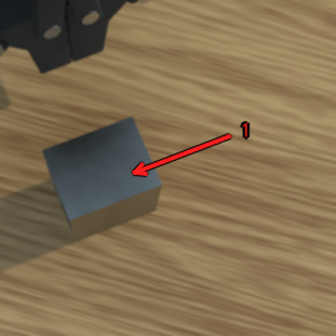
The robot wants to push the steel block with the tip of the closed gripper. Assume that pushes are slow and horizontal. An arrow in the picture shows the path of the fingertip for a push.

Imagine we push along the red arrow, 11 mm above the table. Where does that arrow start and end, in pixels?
From [229, 136] to [134, 172]

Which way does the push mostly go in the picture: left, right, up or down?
left

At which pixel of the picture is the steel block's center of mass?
[102, 182]

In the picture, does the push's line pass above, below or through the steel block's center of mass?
Through it

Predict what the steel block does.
It slides along with almost no turn.
